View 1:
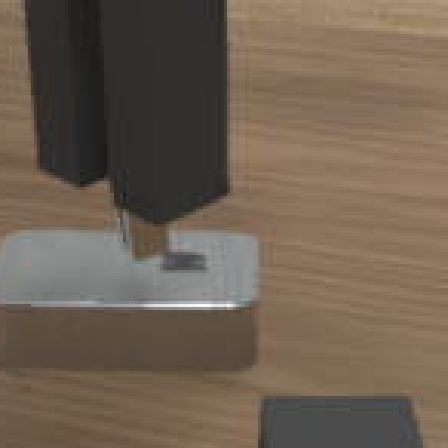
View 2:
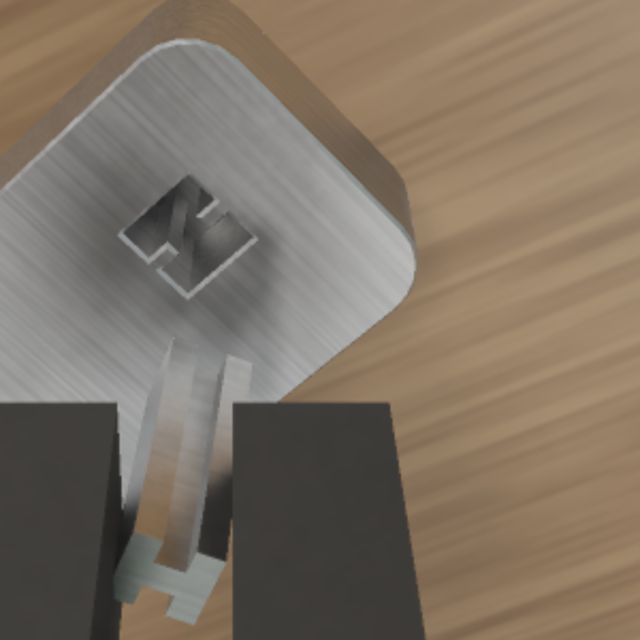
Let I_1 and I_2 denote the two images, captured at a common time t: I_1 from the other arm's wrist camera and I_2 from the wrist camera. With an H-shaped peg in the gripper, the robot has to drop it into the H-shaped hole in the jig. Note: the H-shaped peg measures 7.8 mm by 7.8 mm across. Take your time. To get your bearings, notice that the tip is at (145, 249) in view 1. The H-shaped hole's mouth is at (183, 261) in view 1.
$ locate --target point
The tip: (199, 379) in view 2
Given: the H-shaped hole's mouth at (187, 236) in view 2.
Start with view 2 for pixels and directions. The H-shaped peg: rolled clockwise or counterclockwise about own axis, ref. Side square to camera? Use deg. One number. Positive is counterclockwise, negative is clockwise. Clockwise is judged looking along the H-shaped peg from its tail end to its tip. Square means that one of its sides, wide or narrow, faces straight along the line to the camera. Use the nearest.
-11.7
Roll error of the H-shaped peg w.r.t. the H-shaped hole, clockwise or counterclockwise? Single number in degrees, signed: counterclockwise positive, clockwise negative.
25.2
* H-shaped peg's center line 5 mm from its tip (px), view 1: (141, 227)
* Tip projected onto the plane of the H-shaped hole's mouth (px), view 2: (203, 343)
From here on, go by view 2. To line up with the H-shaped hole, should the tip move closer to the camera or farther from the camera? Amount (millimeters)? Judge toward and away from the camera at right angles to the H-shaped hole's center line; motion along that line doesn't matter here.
Closer, 11.3 mm
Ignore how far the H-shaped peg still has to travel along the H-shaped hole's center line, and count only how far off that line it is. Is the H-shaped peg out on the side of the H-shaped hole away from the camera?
Yes
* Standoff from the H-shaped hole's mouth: 7.1 mm
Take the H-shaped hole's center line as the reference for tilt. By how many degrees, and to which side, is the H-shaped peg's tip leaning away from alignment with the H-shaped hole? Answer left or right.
2.1 degrees, right
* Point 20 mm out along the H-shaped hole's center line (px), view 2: (172, 337)
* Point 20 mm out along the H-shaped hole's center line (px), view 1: (182, 171)
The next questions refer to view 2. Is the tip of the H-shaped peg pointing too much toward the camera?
Yes
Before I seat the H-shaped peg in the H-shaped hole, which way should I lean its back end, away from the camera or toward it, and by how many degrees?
Toward the camera, by 7.0 degrees.
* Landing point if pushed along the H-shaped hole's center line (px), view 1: (146, 281)
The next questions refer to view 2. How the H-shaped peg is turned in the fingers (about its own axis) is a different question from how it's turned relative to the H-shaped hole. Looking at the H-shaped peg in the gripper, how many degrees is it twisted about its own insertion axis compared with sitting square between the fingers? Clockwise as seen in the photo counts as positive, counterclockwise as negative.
20.4°
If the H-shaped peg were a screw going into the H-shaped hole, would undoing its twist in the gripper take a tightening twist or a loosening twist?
It would take a loosening twist of 20.4 degrees.
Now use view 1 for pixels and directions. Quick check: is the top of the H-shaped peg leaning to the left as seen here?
Yes.
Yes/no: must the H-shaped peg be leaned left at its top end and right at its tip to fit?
no
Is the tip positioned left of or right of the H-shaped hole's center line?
Left
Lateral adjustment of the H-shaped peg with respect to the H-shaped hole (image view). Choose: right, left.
Right
